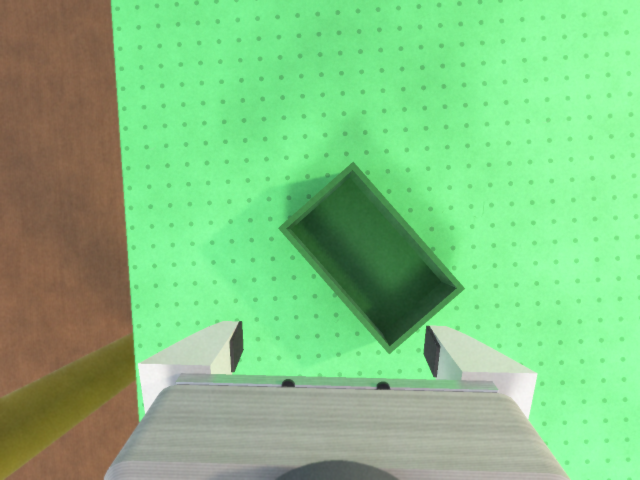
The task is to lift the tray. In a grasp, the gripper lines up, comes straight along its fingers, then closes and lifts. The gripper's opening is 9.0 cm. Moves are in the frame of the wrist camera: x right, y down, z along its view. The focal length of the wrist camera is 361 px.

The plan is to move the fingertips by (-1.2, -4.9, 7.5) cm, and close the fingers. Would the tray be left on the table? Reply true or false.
false
